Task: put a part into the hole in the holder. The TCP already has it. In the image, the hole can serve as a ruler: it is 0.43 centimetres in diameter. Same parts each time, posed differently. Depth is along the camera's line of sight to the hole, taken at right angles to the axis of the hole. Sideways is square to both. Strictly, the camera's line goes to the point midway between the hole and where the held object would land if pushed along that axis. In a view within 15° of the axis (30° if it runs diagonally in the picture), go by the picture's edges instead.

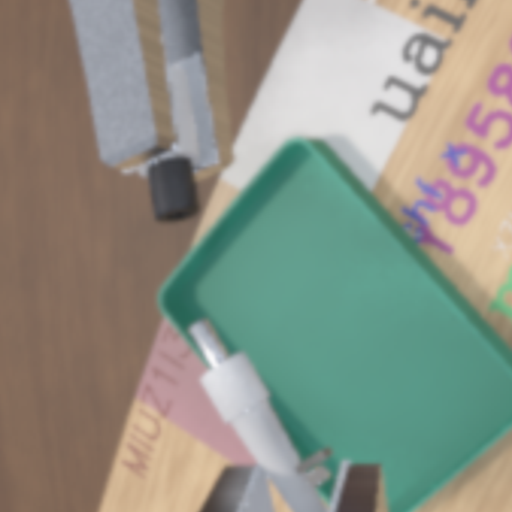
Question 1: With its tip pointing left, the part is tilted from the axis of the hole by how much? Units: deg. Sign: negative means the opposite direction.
18
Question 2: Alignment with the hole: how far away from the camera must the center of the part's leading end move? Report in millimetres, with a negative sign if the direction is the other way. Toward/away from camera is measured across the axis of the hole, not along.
-4
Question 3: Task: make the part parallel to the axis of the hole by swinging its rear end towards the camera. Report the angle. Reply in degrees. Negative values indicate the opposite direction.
0
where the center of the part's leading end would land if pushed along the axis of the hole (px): (178, 221)

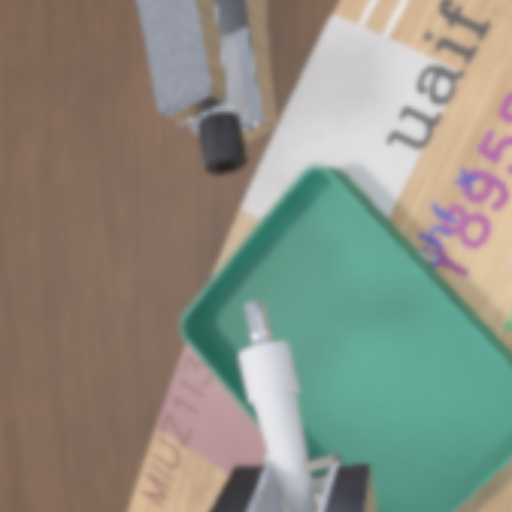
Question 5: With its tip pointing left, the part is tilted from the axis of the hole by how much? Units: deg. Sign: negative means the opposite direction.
0
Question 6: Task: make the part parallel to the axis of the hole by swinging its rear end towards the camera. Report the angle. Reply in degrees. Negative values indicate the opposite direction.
0
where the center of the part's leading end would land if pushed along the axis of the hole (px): (227, 166)

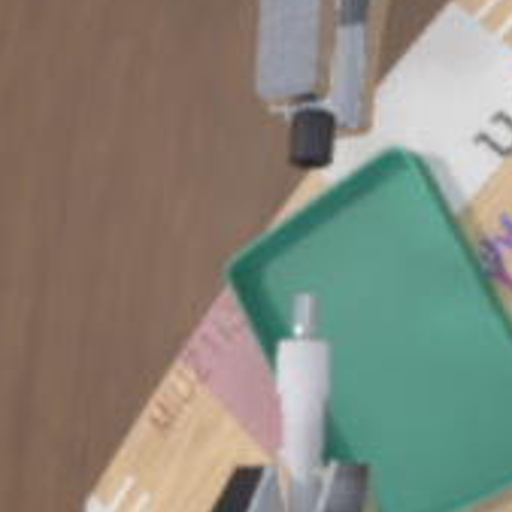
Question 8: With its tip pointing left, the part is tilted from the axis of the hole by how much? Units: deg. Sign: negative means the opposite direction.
0
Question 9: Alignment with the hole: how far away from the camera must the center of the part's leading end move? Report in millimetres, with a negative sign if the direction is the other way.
0
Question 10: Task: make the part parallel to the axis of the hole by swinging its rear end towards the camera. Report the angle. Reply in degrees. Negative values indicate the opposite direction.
0
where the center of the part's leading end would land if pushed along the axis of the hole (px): (310, 163)

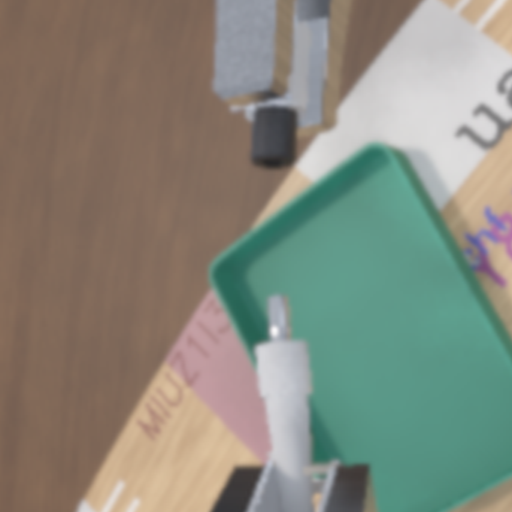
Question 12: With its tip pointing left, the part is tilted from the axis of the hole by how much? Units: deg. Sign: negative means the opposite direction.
5
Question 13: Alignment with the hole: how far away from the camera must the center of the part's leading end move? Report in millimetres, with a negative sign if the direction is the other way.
-4
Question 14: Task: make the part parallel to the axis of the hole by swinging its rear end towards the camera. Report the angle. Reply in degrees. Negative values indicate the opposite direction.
0
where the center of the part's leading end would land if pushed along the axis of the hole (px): (280, 169)
